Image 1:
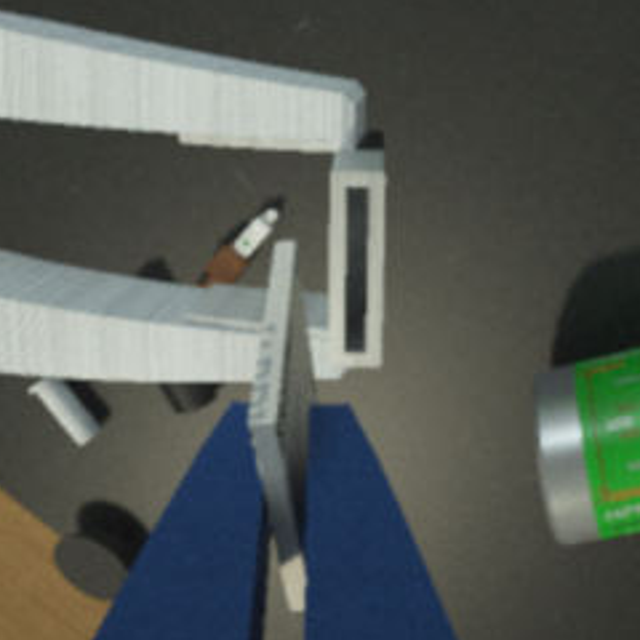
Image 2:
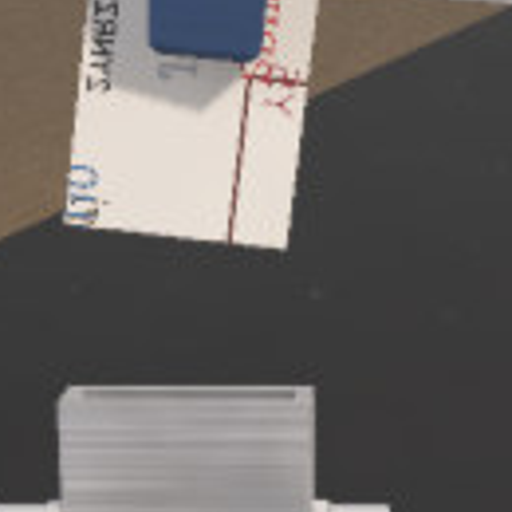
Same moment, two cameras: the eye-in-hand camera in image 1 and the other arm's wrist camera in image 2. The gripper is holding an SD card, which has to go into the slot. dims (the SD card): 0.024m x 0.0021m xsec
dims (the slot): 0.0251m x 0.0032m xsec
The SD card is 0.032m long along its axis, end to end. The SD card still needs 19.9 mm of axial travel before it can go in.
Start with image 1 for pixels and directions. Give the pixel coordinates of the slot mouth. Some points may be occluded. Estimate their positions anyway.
[356, 273]
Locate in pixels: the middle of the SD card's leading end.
[299, 331]
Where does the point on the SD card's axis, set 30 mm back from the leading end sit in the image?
[285, 512]
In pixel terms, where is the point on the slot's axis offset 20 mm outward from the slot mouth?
[350, 333]
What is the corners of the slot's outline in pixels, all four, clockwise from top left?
[345, 186], [369, 186], [366, 353], [343, 353]
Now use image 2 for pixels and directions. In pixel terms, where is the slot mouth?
[187, 394]
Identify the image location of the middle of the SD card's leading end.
[176, 236]
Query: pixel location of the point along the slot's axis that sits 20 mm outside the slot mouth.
[183, 226]
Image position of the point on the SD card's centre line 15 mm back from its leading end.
[192, 99]
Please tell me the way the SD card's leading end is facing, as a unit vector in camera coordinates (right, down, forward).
[-0.13, 0.98, 0.12]
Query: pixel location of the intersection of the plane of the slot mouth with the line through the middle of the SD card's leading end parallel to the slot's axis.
[180, 410]
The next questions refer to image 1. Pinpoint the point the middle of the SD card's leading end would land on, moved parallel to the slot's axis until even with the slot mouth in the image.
[313, 272]
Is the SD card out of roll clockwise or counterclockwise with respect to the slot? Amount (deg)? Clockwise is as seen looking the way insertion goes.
counterclockwise, 6.5 deg
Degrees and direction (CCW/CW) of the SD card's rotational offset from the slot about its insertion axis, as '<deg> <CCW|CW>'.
6.5 CCW
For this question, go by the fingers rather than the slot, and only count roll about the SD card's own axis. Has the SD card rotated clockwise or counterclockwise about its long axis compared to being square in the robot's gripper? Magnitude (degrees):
counterclockwise, 6.7 deg
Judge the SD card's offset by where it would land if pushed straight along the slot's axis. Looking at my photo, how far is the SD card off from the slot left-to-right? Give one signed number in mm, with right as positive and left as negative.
-6 mm
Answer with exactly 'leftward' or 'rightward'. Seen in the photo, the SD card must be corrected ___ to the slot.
rightward
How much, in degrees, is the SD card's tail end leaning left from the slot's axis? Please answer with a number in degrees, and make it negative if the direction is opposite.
-4.2
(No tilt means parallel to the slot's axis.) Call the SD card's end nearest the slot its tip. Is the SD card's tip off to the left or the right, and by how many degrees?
The left, 4.2°
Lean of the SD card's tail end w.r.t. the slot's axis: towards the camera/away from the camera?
away
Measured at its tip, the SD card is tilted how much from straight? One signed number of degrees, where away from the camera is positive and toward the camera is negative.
-7.1°
